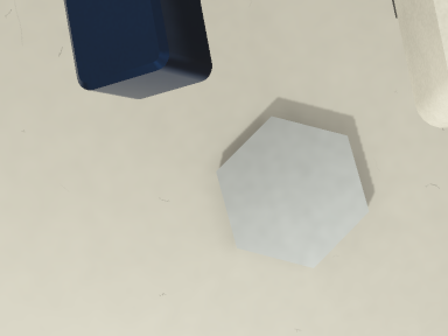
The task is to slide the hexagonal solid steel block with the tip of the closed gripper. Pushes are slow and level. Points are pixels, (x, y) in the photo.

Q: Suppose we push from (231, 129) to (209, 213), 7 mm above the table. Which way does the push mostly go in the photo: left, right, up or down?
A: down

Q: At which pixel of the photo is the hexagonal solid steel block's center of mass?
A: (291, 192)

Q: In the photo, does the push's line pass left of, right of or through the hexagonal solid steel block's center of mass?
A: Left of it

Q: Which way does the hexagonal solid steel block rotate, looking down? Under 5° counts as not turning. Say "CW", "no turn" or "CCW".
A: CCW
